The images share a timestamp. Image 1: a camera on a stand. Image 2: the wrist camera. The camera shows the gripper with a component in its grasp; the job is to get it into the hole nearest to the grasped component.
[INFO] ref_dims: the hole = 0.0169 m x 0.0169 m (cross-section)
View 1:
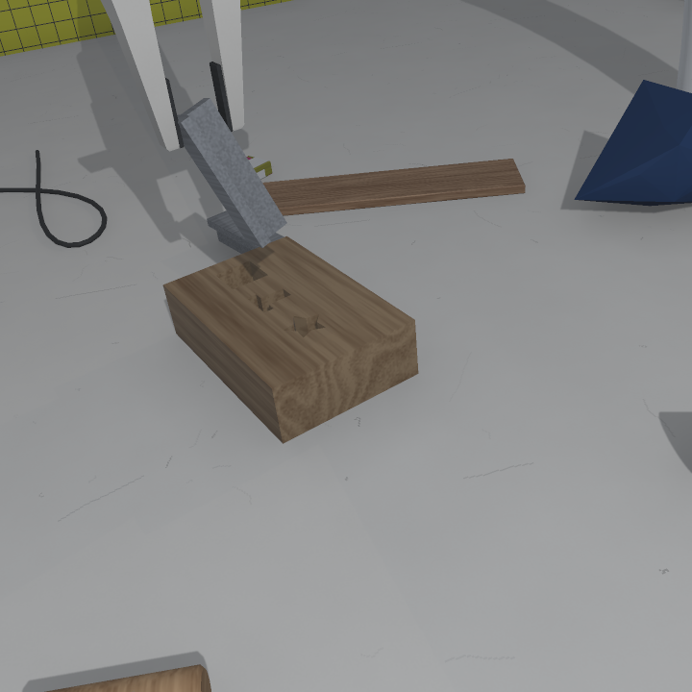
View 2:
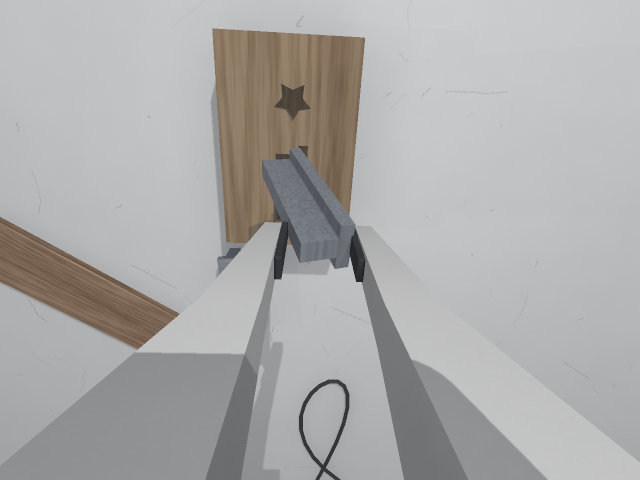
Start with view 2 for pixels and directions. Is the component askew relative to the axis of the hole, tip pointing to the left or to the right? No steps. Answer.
left
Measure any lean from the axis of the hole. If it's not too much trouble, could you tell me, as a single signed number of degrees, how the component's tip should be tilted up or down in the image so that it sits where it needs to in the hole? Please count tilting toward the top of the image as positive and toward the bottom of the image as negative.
-13°
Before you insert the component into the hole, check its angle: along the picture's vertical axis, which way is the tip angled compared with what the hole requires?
Up
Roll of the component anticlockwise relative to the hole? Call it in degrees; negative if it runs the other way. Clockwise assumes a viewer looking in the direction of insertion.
0
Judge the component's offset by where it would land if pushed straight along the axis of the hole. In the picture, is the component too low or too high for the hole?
It's too high in the picture.
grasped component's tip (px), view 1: (269, 233)
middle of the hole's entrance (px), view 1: (271, 298)
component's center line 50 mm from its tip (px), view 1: (205, 134)
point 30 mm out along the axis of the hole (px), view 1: (260, 240)
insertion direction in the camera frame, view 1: [0.10, 0.81, 0.57]
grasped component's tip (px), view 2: (281, 167)
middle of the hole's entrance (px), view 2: (291, 161)
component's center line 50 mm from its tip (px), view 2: (315, 229)
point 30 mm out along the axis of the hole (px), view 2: (287, 174)
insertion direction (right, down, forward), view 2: [-0.02, -0.40, 0.91]
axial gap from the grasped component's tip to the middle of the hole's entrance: 33.9 mm
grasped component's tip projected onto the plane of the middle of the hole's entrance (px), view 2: (286, 153)
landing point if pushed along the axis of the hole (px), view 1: (280, 299)
